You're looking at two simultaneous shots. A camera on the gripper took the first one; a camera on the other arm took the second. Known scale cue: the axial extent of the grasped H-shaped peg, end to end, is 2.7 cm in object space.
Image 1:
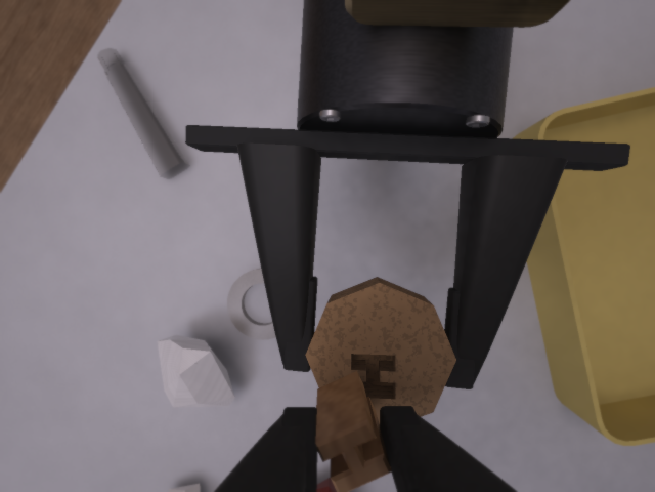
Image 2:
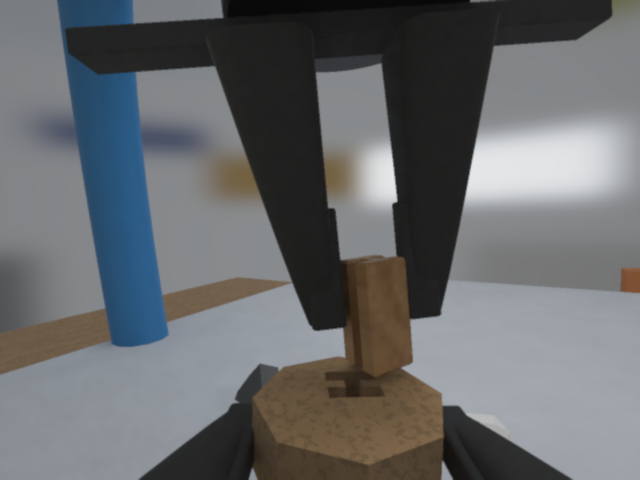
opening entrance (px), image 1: (373,376)
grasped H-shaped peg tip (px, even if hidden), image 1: (346,398)
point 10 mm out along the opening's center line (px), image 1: (374,391)
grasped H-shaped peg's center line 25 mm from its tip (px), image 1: (352,454)
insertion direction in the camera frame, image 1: [0.10, -0.02, 1.00]
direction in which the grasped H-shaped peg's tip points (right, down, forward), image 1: [0.00, -0.03, 1.00]
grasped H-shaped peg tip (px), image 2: (378,363)
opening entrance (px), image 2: (352,383)
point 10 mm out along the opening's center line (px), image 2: (353,342)
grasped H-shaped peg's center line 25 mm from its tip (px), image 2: (371,266)
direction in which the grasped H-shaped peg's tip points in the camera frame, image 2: [0.09, 0.99, 0.07]
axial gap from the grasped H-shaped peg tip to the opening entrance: 2.2 mm
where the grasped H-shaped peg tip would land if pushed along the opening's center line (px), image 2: (378,371)
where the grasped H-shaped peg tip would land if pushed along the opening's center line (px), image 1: (346,394)

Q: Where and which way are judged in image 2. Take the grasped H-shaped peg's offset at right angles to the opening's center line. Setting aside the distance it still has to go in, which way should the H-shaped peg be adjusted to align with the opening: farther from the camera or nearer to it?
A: Nearer

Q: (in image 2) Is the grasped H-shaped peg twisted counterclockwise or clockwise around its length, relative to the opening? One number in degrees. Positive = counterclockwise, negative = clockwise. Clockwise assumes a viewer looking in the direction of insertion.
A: 25.0

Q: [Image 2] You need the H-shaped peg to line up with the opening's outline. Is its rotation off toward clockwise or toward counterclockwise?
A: It's off toward counterclockwise.

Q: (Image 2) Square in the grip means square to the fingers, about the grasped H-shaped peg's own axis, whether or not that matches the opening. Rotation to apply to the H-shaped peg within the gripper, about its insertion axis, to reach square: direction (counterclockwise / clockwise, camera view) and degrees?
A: clockwise, 24.9°

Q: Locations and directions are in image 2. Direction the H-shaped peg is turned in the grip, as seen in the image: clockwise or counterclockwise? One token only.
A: counterclockwise

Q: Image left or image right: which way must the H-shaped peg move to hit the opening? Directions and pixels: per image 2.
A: Image left
